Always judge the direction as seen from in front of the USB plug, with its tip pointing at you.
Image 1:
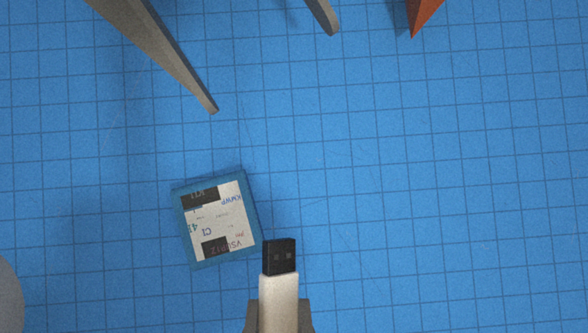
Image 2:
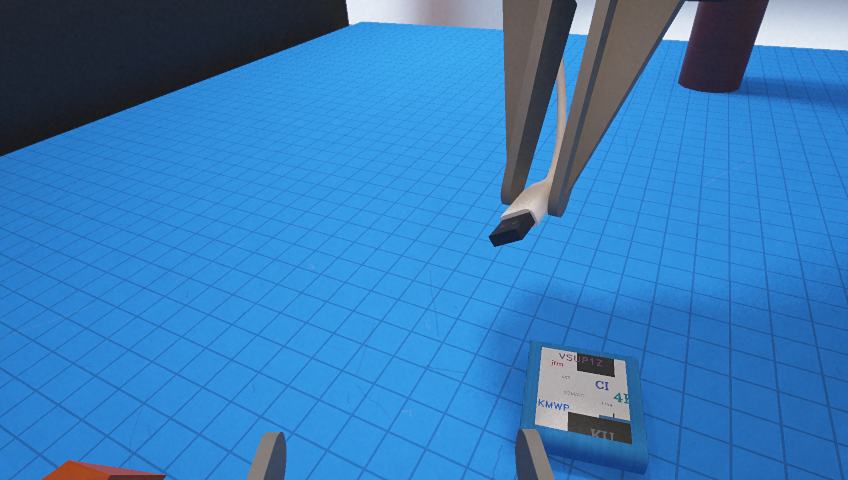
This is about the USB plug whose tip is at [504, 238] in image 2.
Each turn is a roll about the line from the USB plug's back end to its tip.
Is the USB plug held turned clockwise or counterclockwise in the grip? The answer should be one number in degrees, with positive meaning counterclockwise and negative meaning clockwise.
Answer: 32.0
